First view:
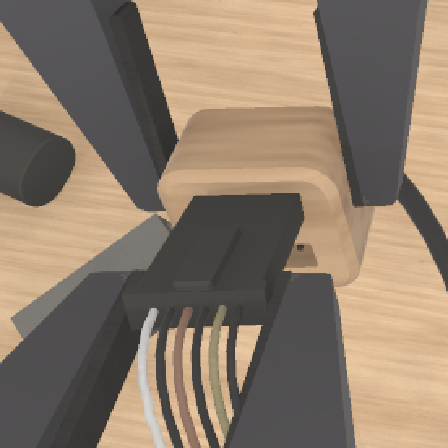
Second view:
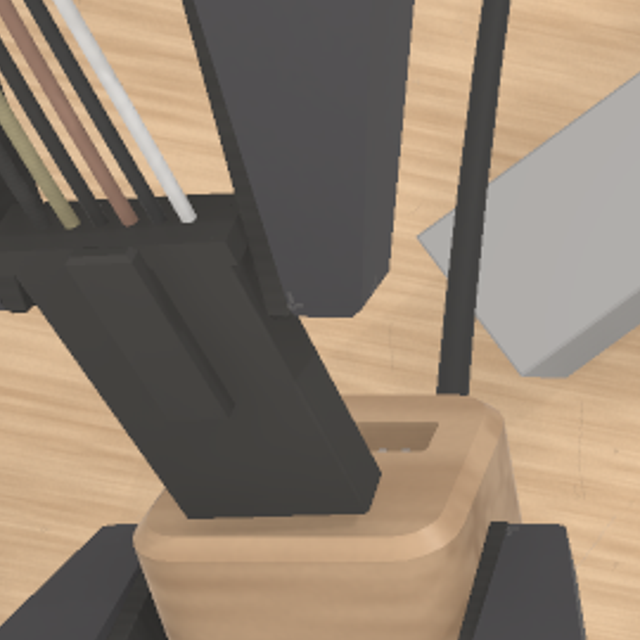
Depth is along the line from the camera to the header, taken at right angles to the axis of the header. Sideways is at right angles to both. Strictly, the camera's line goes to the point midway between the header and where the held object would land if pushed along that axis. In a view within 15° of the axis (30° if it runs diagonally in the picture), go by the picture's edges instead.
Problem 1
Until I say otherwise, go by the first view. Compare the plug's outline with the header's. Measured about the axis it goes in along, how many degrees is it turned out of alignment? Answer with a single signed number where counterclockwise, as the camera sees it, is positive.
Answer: -2 degrees
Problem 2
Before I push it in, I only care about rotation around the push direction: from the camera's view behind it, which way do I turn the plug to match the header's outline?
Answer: Counterclockwise
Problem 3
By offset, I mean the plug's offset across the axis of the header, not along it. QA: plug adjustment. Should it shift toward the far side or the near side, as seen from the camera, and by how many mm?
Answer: Far side, 10 mm
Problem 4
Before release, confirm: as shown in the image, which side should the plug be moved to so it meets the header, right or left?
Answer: Right
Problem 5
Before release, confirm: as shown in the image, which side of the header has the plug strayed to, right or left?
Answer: Left
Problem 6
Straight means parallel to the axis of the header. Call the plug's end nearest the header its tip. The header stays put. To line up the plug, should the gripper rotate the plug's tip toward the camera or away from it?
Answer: Rotate the tip 16° toward the camera.
